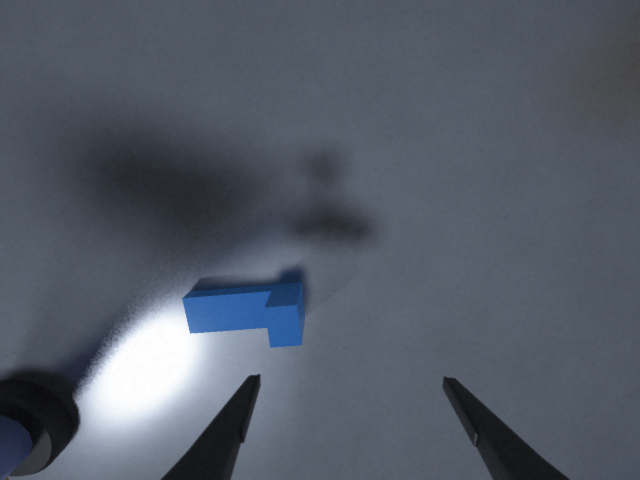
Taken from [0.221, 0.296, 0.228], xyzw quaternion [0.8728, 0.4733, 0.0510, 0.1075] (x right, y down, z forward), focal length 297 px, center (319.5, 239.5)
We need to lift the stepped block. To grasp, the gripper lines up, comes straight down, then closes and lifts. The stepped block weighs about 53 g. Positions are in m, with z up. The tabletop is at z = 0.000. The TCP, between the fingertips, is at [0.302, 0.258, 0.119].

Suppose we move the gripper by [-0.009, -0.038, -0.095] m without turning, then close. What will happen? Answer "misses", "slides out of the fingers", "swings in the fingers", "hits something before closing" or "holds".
holds

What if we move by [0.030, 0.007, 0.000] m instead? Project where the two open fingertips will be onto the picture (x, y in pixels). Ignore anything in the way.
[312, 421] and [488, 423]

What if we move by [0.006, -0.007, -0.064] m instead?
[277, 323] and [398, 324]

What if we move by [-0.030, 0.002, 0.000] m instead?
[221, 324] and [411, 326]

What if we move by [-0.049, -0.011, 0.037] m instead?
[100, 361] and [378, 365]
